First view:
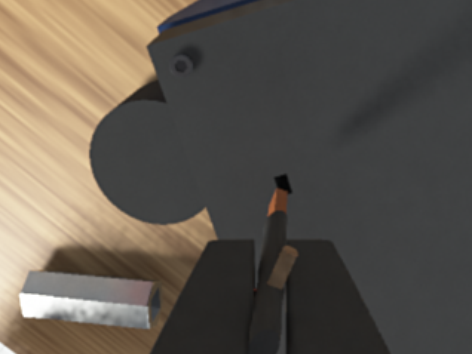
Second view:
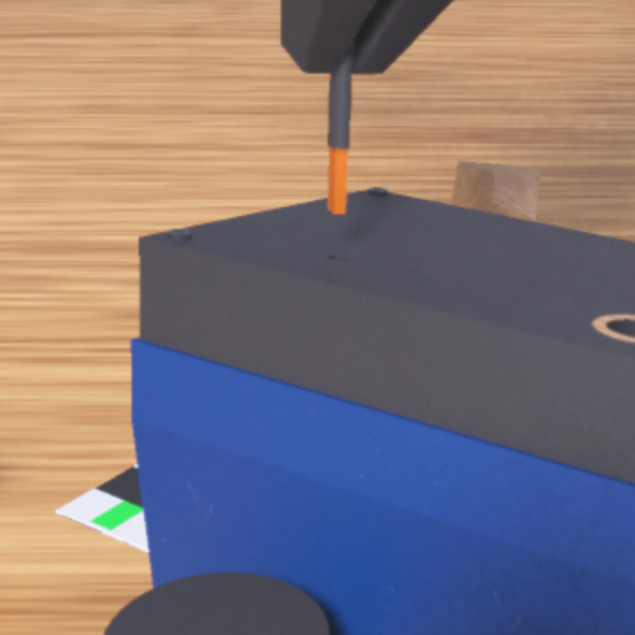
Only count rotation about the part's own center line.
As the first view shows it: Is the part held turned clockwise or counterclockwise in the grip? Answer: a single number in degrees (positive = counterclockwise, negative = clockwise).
-21
